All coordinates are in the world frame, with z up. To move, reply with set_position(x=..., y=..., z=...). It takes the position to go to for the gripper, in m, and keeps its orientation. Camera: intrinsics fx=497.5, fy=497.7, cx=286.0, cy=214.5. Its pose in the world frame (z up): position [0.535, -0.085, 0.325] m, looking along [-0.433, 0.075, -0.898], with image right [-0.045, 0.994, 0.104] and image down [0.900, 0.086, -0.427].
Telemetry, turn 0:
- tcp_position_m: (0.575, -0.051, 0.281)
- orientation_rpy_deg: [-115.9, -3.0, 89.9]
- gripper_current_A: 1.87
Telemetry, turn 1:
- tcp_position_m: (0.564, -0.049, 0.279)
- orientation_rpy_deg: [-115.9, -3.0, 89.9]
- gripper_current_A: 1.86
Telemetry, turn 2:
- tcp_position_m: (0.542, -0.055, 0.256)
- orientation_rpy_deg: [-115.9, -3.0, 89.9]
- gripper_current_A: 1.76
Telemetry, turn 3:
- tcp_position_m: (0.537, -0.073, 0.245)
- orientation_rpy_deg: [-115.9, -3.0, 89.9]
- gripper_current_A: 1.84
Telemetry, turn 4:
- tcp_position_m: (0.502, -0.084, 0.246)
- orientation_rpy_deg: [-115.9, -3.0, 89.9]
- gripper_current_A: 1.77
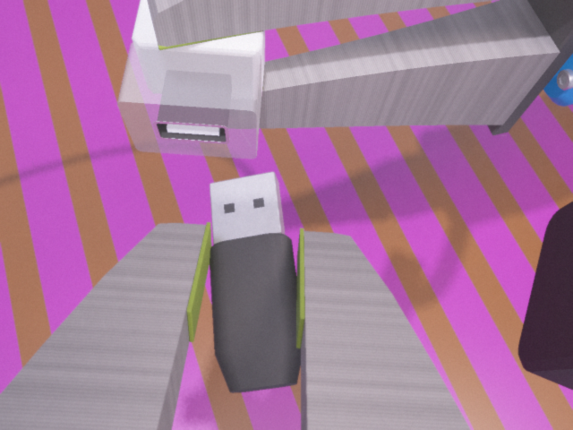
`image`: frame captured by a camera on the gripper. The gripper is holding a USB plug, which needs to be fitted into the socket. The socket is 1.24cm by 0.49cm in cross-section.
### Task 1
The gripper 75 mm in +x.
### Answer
set_position(x=0.577, y=-0.084, z=0.246)
